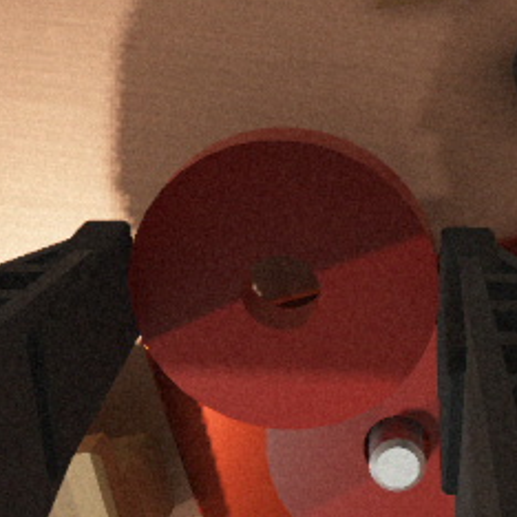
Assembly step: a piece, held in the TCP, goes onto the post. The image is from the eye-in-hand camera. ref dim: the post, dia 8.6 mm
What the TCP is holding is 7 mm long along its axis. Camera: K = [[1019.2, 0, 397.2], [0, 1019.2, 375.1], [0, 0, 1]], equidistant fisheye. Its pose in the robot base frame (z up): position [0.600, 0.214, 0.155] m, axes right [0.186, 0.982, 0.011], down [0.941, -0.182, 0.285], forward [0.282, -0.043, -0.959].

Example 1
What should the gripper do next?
Swing the piece's back end 11.2° toward the viewer, pivoting on its leading end. Move the piece 20 mm to the right and 28 mm away from the viewer. Then push it straight on.

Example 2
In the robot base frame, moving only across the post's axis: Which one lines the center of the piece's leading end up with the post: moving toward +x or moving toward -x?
+x

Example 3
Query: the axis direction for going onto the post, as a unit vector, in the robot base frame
[0.00, 0.00, -1.00]

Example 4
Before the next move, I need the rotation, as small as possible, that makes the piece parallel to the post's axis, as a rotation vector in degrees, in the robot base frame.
[-4, -11, 0]

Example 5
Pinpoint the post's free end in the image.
[397, 467]

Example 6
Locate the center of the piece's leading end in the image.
[287, 273]

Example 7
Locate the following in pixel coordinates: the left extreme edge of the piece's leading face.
[141, 253]

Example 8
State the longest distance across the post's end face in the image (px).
43 px

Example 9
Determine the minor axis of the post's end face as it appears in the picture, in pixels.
40 px

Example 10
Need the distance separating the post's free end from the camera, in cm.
15.4 cm

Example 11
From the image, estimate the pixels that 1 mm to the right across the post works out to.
6.6

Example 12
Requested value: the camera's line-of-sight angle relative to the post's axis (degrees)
21.7°

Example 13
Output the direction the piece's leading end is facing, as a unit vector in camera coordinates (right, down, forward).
[0.02, -0.46, 0.89]

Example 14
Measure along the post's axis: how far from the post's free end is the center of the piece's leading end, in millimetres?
4 mm

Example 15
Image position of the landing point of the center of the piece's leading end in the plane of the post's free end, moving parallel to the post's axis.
[290, 267]

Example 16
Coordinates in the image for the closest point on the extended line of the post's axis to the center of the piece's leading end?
[397, 478]

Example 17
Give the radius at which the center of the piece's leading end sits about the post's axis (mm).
34 mm
